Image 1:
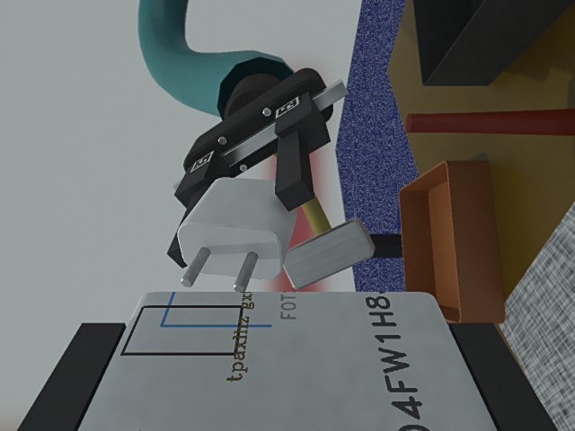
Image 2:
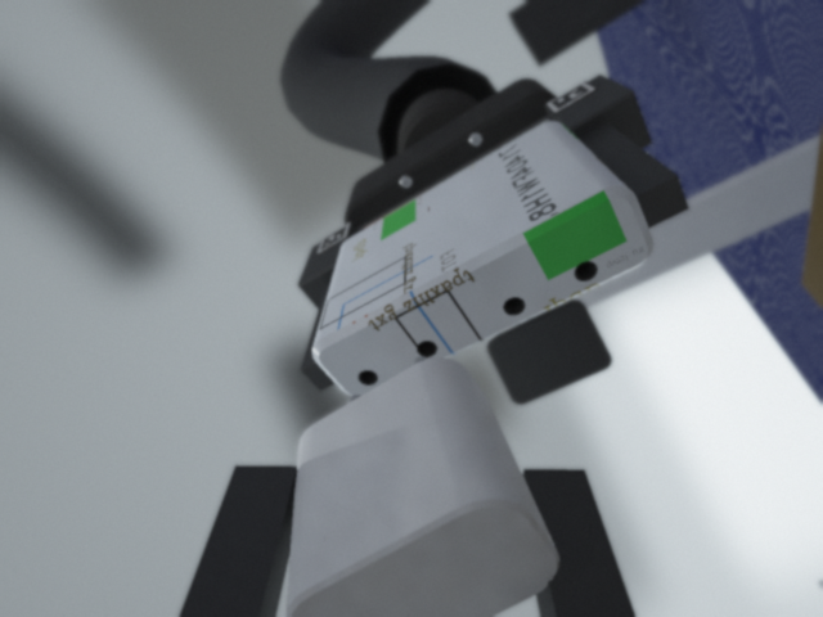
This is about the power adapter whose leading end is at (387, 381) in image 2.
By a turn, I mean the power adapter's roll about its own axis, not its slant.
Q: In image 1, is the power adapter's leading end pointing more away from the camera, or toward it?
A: toward
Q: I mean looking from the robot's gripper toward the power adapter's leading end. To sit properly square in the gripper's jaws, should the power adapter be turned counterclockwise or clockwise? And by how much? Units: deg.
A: 31.4 deg clockwise
